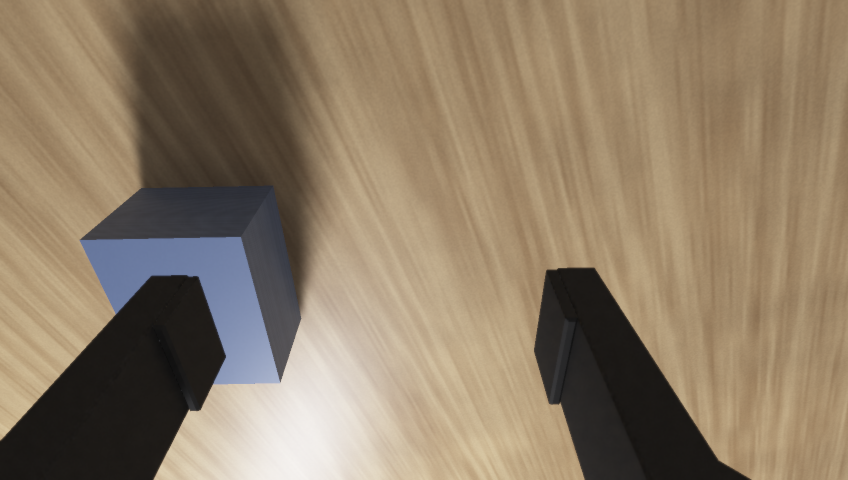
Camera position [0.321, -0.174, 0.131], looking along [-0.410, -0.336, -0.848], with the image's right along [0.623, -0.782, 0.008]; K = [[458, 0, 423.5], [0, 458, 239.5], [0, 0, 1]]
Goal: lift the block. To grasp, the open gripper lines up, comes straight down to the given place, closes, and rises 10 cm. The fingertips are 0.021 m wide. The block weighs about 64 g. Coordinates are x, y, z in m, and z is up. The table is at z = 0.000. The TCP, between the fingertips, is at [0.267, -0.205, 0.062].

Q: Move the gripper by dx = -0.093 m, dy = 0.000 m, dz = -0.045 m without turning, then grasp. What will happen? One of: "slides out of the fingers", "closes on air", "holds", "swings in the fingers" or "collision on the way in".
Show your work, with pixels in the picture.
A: Open fingertips: [149, 386] and [326, 383]
Their height above the table: 0.017 m
Way in: clear.
Between the pads: nothing. They close 0.006 m to the side of it.
Answer: closes on air

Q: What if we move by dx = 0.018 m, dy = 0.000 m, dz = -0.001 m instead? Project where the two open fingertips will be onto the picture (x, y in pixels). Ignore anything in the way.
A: [258, 256] and [609, 249]

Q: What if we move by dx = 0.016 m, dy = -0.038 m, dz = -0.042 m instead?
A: [416, 248] and [639, 244]

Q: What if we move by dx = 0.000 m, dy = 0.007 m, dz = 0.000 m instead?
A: [178, 299] and [512, 293]
